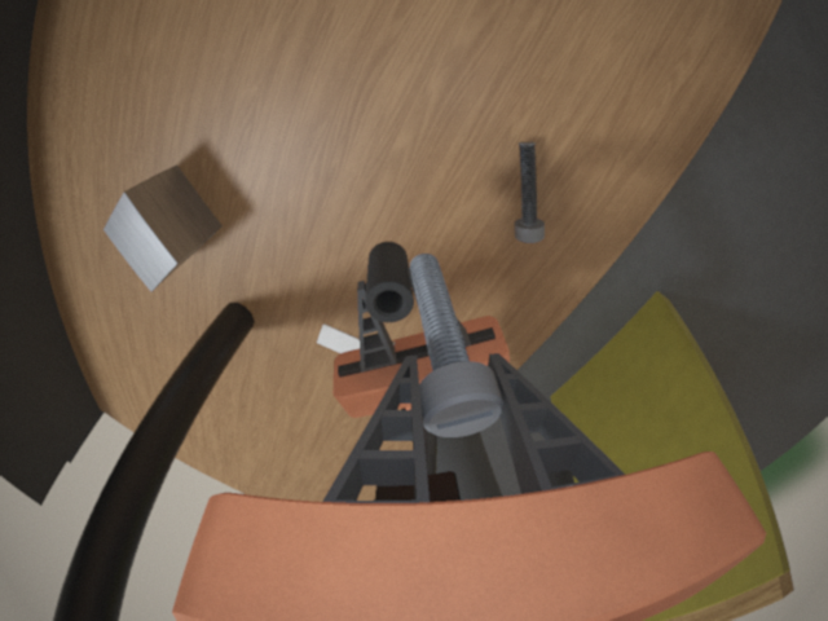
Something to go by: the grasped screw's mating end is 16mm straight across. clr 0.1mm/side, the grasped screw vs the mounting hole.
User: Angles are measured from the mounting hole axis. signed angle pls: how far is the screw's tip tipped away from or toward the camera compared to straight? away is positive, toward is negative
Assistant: -9°
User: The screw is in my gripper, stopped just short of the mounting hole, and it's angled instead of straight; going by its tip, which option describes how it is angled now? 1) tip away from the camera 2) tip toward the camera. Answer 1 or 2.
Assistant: 2
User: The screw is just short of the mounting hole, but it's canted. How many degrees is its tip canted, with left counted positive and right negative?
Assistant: +3°
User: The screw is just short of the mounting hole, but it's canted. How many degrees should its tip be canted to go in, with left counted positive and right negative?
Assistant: -3°
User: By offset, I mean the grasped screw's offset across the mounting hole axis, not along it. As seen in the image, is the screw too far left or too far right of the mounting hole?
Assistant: Too far right
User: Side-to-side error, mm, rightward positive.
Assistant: 21.8 mm
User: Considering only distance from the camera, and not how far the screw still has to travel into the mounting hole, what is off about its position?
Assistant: It is too close to the camera
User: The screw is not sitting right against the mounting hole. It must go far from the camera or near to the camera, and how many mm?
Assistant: Far from the camera, by 23.4 mm.
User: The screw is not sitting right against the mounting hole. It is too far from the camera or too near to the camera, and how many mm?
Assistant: Too near to the camera, by 23.4 mm.
